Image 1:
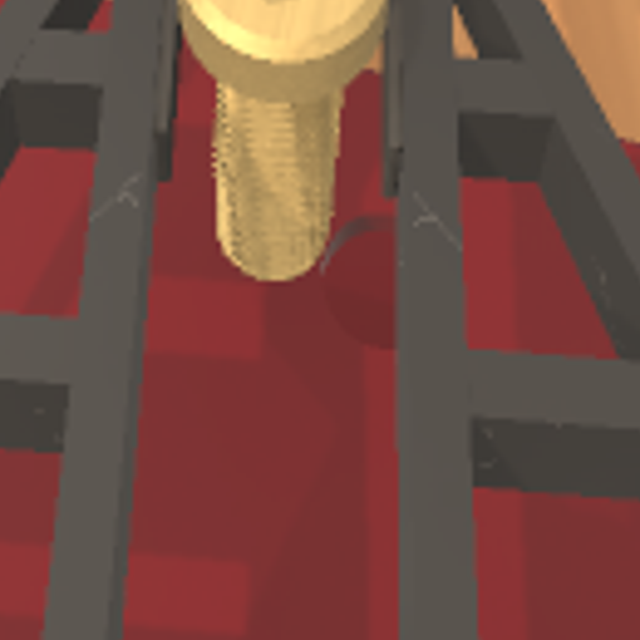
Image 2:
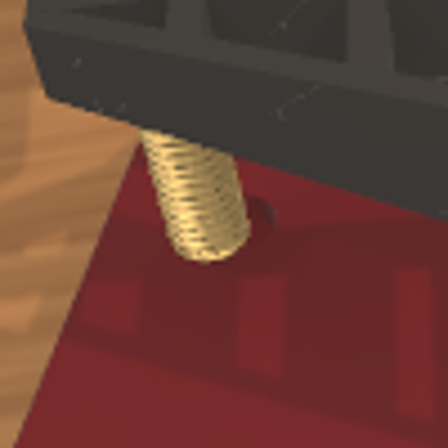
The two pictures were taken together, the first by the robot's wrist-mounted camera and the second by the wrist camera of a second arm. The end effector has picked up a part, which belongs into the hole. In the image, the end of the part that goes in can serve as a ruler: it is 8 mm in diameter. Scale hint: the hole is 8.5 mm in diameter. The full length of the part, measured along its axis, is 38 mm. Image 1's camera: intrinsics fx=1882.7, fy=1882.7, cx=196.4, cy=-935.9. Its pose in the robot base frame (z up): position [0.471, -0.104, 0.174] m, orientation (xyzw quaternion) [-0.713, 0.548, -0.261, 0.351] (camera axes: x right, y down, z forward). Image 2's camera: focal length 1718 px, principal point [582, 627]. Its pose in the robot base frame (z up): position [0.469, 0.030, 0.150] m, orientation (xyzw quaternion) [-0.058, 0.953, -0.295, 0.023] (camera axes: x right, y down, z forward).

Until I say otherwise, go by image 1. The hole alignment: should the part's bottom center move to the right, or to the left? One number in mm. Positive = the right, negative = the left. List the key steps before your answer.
Bottom at [272, 220], hole at [382, 279]
Gap along the axis ≈ 5.3 mm
Pushed straight in, it lands at [271, 250]
Its miss has a component of 113.0 px to the left
Scale that way ≈ 14.32 px/mm
Offset = 113.0 / 14.32 = 7.9 mm
So: +7.9
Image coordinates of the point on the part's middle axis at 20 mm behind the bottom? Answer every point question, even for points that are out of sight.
[278, 87]
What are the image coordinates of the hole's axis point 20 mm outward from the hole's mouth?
[398, 157]
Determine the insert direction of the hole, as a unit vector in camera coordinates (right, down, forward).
[0.01, 0.79, 0.62]
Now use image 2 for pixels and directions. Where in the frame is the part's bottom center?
[210, 235]
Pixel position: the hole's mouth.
[236, 221]
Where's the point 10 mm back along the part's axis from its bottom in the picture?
[189, 156]
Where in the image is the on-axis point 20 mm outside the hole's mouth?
[198, 61]
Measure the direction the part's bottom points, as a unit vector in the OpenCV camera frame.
[0.02, 0.57, 0.82]
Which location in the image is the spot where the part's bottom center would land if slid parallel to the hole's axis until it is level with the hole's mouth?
[220, 274]
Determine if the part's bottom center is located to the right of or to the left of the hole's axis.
Left
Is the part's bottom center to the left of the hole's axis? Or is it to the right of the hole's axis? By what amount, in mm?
2.9 mm left
